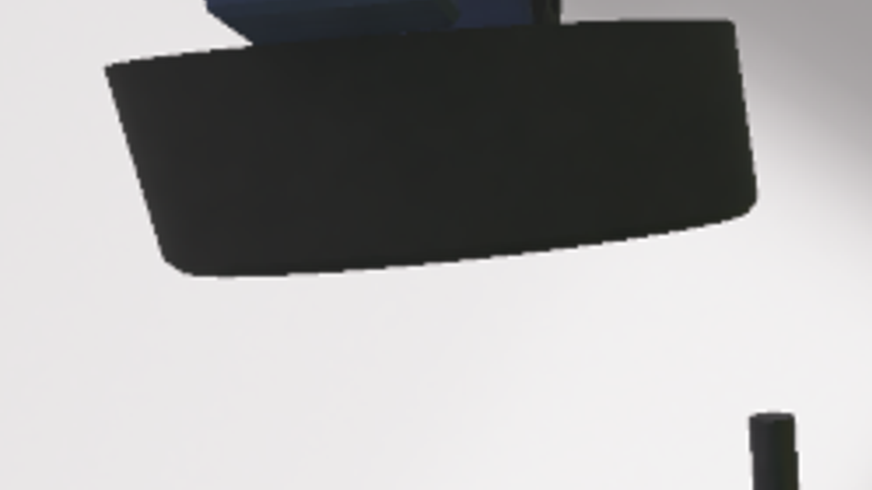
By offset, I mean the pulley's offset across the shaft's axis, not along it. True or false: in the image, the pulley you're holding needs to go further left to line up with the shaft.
False
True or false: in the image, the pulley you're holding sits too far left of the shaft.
True
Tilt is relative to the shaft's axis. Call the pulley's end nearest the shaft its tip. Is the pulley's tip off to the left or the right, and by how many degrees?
The right, 5°
